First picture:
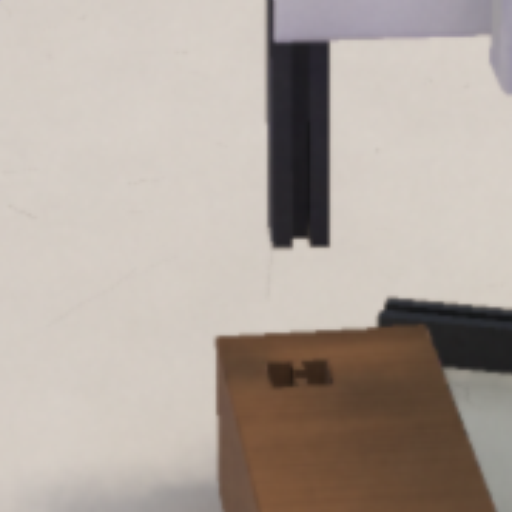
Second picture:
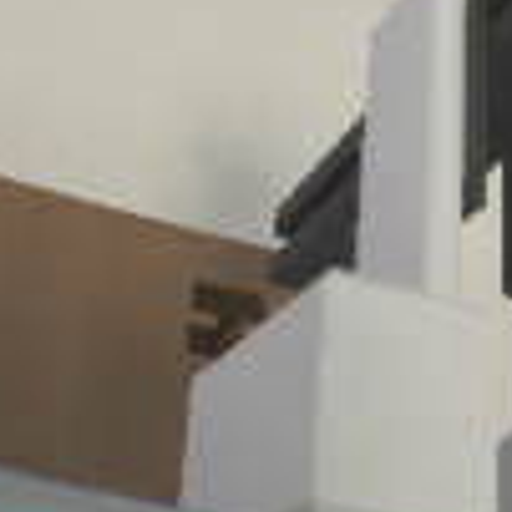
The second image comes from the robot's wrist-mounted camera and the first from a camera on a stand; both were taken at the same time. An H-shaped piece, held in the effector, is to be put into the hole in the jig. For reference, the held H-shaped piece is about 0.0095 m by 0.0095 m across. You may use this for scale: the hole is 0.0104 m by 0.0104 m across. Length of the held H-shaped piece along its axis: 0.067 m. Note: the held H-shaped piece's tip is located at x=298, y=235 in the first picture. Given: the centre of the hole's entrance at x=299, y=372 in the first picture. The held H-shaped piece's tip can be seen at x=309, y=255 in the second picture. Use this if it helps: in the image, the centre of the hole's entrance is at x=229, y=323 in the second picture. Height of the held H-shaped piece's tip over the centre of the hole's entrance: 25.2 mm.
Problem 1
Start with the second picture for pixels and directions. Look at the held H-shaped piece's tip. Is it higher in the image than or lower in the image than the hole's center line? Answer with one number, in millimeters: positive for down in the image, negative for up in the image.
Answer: 0.0
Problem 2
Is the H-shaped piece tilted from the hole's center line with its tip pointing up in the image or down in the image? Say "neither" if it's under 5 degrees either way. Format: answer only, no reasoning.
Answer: neither
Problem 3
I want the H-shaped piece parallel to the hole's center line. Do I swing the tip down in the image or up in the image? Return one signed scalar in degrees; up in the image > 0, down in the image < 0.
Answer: 0
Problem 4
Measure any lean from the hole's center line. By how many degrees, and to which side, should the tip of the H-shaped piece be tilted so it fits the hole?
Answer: 3° to the left
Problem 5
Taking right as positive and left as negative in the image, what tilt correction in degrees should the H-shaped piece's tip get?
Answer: -3°
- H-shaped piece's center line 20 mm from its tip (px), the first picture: x=297, y=125
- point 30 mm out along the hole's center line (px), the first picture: x=298, y=208
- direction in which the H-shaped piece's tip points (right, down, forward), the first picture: [-0.03, 0.87, 0.49]
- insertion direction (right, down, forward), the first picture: [-0.02, 0.89, 0.45]
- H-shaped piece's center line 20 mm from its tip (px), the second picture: x=380, y=185
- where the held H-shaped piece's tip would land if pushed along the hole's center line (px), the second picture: x=229, y=323
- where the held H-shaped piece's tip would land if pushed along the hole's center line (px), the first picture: x=299, y=372
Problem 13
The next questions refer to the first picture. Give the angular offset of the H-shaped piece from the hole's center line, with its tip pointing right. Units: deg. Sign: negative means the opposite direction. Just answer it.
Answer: 0
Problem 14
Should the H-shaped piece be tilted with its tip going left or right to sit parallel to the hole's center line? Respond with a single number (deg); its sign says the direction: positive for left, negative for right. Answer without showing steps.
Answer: 0
